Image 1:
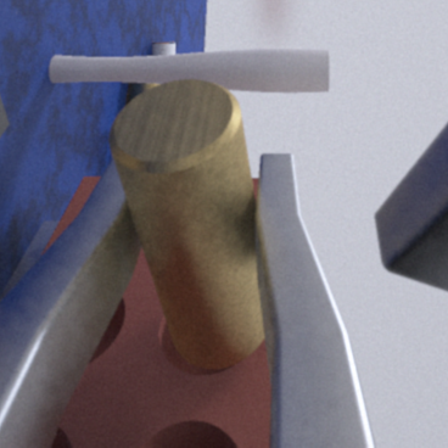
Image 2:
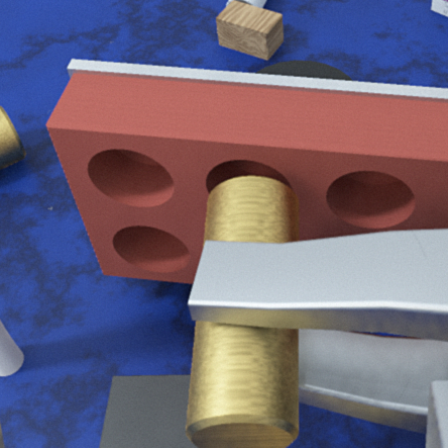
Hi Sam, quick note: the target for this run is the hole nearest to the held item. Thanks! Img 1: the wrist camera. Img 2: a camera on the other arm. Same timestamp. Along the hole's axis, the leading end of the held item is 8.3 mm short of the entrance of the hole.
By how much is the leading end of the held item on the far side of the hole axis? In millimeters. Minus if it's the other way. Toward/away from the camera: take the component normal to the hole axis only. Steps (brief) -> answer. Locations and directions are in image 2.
Image 2: leading end at (253,199), hole at (249,189)
Image 1: leading end at (222,316), hole at (209,324)
Let g be the gap along the axis, d the offset away from image 2's camera, and s the offset to the right in image 2
s ≈ 2.4 mm
In image 2 it looks 3.0 mm out along the axis: 0.78 g + 0.63 d = 3.0
In image 1 it looks 3.9 mm across the axis (right is positive): -0.9 d - 0.43 s = 3.9
Solving: g = 8.3 mm, d = -5.5 mm
So: -5.5
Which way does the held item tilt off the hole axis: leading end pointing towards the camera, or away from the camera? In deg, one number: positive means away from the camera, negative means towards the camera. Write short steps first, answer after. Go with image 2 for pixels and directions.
Leading end at (253,199)
50 mm back along its center line: (247,335)
If it were straight, that would be at (223,328)
The difference has a component of 3.7 px away from the camera
At about 1.63 px/mm, that's 3.7 / 1.63 = 2.3 mm
Its tail end leans asin(2.3 / 50) = 3° that way, so its leading end points towards the camera
So: -3
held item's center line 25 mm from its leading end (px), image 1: (210,264)
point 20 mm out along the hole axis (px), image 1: (206,277)
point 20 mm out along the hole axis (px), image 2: (238,234)
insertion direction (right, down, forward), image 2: [0.11, -0.72, 0.69]
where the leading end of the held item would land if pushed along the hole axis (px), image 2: (258,181)
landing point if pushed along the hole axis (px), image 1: (223,335)
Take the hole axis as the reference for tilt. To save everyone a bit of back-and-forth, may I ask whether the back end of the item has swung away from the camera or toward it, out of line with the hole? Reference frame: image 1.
Toward
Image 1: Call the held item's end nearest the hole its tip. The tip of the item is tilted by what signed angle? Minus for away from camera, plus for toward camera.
-7°
